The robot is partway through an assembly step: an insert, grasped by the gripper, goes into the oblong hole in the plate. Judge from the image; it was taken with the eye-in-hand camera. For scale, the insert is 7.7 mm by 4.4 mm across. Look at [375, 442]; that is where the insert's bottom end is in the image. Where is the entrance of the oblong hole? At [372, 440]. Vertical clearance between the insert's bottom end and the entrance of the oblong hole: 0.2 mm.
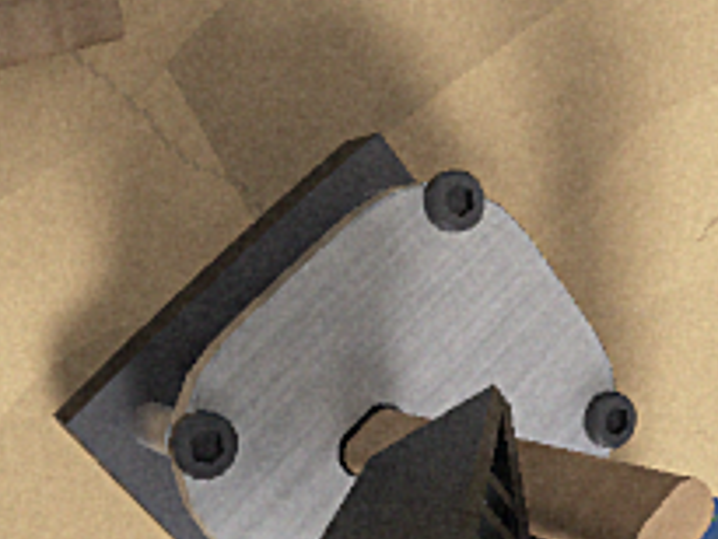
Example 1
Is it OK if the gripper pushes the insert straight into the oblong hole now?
Yes. It's lined up and straight, so guide it straight in.
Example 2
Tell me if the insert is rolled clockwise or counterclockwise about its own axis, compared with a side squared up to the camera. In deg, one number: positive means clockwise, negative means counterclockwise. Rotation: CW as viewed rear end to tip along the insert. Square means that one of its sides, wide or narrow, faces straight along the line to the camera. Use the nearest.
31.1
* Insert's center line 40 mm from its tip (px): [617, 511]
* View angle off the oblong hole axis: 26.7°
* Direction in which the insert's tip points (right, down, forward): [-0.50, -0.19, 0.85]
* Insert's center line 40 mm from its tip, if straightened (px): [617, 510]
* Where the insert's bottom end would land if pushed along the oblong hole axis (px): [374, 442]
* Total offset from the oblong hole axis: 0 mm
